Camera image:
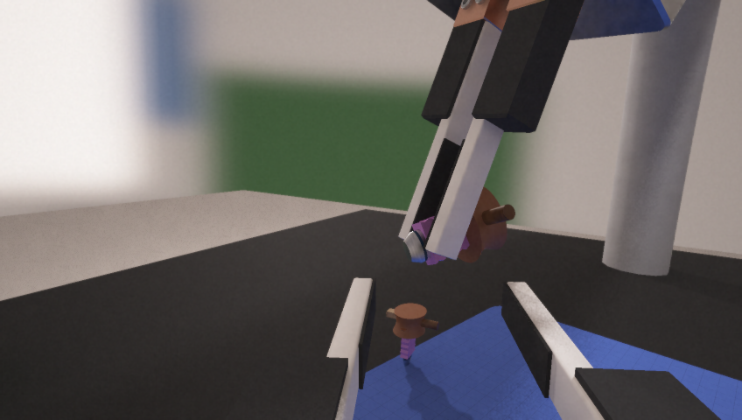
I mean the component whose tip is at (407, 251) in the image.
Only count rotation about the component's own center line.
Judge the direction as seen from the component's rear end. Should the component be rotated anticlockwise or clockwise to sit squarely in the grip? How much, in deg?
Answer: 22° anticlockwise
